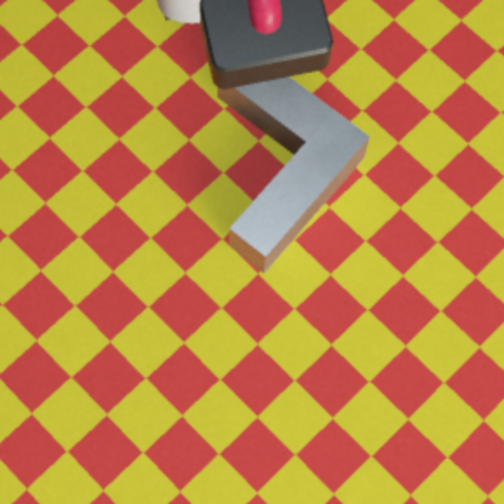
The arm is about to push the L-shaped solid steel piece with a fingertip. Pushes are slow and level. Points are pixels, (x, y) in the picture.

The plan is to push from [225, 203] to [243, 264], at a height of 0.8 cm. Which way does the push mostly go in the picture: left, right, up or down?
down

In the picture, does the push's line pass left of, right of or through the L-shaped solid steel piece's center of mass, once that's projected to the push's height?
Left of it

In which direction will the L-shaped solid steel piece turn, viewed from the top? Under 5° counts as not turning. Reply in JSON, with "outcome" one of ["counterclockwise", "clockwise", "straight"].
{"outcome": "counterclockwise"}
